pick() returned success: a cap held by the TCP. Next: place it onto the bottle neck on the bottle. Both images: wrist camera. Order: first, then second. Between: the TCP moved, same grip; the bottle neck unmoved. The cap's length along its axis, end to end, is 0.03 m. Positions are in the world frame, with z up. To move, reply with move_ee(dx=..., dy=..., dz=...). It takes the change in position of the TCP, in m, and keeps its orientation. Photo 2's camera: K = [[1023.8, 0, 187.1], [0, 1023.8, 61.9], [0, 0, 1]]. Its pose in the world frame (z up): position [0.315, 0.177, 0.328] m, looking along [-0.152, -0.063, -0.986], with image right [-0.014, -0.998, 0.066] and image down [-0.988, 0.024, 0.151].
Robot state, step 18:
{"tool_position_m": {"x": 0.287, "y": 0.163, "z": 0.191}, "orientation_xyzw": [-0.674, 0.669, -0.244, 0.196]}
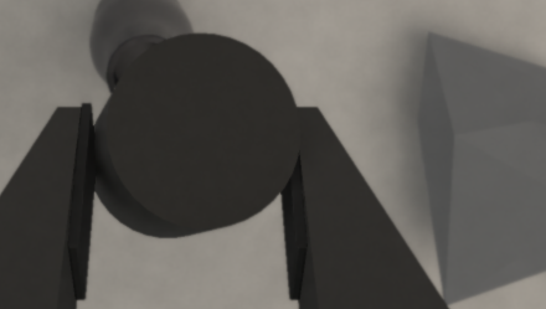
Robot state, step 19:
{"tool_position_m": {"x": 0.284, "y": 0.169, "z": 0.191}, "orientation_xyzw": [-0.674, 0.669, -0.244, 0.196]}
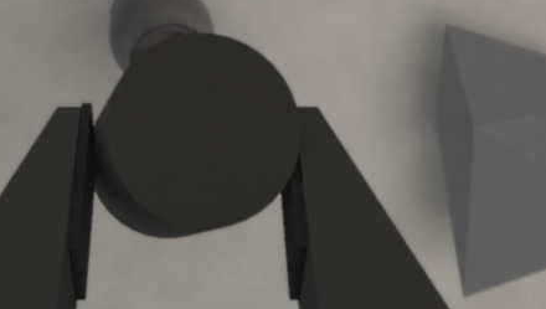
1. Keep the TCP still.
move_ee(dx=0.000, dy=0.000, dz=0.000)

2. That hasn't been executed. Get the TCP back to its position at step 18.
move_ee(dx=0.003, dy=-0.006, dz=0.000)
